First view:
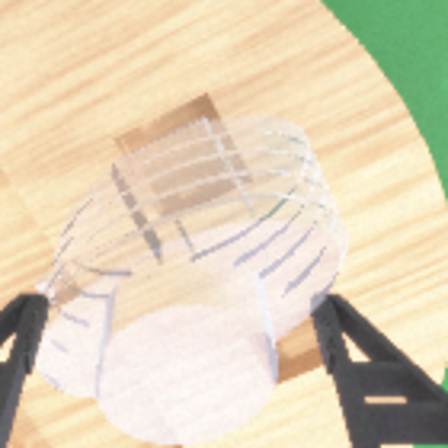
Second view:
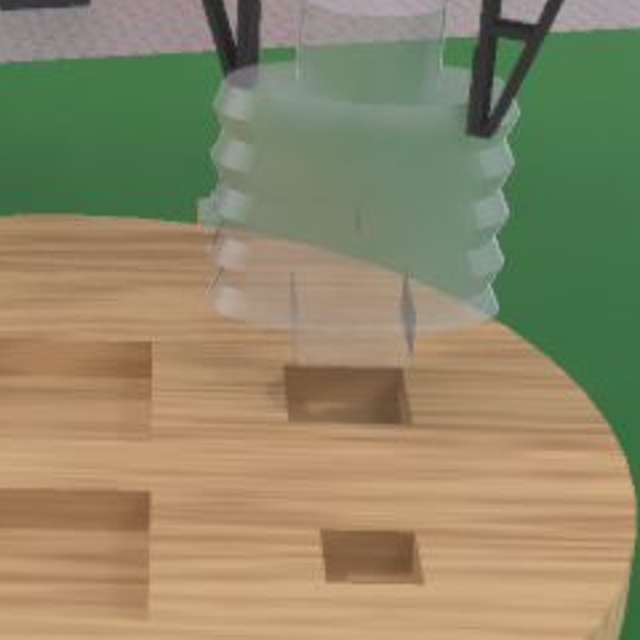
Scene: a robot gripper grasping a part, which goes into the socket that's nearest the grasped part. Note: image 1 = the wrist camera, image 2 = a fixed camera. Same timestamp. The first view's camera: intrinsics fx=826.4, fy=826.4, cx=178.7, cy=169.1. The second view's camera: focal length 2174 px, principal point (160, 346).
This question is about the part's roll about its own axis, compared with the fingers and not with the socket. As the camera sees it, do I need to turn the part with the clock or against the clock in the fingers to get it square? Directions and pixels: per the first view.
with
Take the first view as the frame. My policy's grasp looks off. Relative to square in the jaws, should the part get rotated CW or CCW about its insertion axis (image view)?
CW
